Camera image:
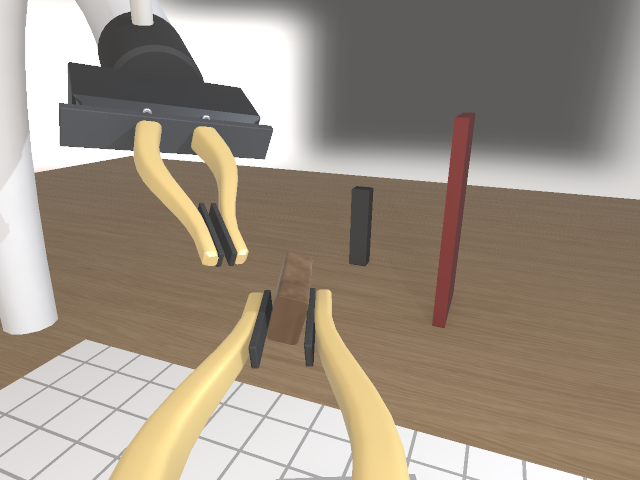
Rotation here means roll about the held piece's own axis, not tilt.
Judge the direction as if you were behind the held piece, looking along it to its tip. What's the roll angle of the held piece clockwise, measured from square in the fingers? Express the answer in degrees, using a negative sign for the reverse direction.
19
